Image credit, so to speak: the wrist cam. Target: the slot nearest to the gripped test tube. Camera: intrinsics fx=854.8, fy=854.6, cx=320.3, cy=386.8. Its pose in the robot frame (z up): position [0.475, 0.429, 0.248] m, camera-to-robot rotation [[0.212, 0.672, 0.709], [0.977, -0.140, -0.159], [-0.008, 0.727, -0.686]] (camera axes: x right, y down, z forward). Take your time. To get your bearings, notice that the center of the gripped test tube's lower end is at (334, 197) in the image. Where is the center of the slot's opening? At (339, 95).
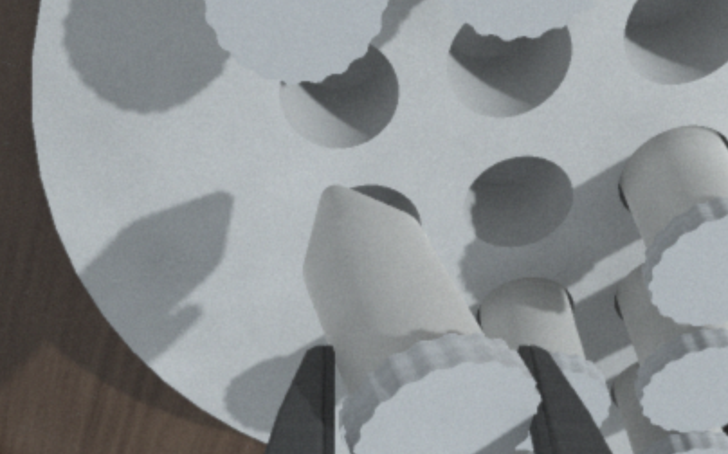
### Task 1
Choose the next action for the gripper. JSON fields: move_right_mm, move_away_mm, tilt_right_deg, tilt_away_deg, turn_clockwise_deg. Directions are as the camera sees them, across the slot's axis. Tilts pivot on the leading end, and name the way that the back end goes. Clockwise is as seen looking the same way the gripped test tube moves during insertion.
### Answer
{"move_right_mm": 1.3, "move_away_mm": -7.4, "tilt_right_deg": -15, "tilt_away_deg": 0, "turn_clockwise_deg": 0}
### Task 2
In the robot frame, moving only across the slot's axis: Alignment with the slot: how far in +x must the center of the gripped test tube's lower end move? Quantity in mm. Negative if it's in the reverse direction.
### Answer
-7.0
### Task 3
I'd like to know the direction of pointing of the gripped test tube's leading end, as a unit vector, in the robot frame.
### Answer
[-0.05, -0.26, -0.96]
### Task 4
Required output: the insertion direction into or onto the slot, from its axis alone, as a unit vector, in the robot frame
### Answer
[0.00, 0.00, -1.00]
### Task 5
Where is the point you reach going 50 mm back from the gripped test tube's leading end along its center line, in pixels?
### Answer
(407, 349)
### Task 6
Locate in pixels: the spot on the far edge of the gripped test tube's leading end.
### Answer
(334, 209)
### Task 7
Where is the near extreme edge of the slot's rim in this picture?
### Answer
(338, 36)
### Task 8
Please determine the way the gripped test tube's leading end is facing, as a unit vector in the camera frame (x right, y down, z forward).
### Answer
[-0.26, -0.70, 0.66]
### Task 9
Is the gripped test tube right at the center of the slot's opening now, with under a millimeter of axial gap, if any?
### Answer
no
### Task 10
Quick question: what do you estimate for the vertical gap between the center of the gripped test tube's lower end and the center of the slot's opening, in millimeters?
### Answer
31.5 mm
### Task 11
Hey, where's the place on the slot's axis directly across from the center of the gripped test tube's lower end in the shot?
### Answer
(340, 167)
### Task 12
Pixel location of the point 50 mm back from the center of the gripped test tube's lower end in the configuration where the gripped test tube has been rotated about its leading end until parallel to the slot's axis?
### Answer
(335, 356)
